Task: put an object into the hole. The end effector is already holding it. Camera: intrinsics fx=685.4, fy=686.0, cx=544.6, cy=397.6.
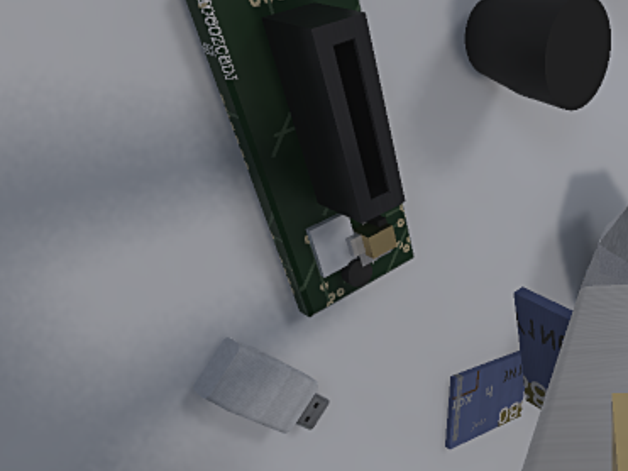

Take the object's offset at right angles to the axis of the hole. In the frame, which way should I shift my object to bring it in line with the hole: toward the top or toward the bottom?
top
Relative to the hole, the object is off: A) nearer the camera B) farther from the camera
B
